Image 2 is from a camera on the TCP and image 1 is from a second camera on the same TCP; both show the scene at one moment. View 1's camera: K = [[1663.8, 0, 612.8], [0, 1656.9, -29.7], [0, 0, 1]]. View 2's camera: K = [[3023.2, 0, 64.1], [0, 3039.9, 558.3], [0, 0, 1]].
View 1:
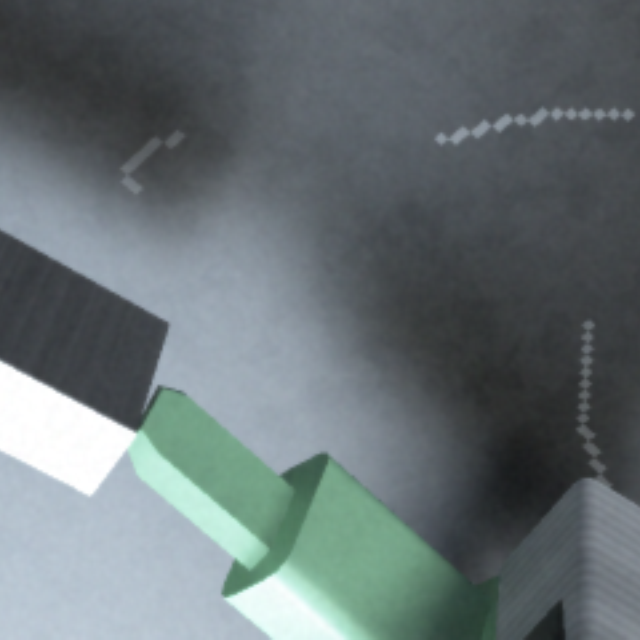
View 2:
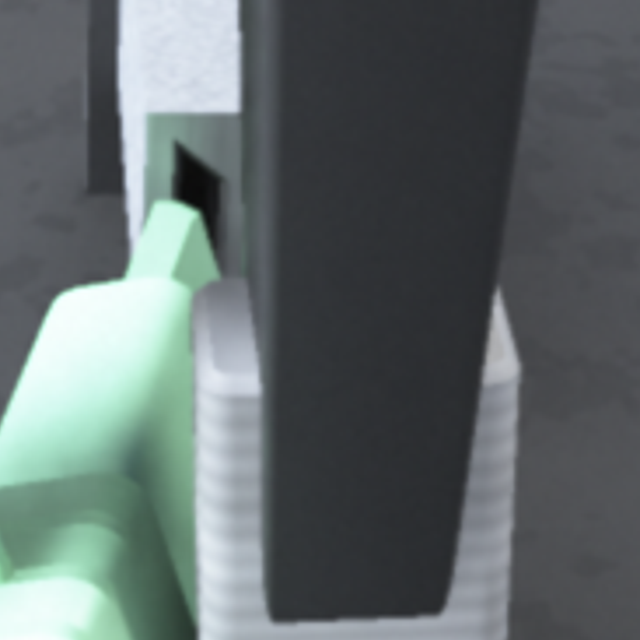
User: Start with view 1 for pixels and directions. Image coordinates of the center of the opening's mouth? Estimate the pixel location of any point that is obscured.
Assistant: (132, 404)
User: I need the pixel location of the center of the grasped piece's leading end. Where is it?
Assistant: (147, 411)
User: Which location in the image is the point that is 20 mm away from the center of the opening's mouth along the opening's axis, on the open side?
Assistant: (395, 545)
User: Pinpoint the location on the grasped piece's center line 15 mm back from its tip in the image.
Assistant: (310, 552)
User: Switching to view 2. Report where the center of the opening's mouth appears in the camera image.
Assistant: (198, 234)
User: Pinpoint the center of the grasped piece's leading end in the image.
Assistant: (200, 249)
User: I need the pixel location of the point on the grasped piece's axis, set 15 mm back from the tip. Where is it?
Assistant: (133, 431)
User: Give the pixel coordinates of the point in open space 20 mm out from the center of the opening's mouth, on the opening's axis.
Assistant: (225, 491)
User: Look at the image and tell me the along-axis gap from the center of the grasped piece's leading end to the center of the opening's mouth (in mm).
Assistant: 1.0
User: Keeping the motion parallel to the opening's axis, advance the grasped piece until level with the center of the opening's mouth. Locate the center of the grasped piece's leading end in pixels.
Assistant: (198, 237)
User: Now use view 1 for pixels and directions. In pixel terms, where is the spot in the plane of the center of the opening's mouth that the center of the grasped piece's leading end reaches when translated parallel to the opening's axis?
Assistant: (133, 403)
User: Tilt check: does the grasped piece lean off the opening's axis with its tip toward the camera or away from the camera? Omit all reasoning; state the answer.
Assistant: Toward
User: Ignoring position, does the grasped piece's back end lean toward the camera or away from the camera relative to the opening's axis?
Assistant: Away
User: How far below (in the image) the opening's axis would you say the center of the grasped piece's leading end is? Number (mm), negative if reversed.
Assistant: -0.1
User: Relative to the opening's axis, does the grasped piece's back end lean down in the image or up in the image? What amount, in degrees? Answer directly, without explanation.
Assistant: 11° down
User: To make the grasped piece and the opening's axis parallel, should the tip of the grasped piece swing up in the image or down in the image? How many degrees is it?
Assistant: 11° down
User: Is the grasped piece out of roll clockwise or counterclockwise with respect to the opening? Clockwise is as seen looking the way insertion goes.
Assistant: Counterclockwise
